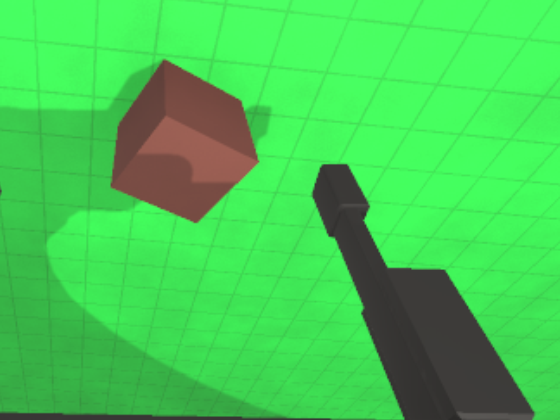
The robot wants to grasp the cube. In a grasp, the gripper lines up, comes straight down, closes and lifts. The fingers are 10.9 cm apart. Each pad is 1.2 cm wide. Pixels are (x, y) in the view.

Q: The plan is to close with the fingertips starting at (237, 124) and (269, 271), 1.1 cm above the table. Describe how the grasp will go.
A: A finger hits the cube on the way in.
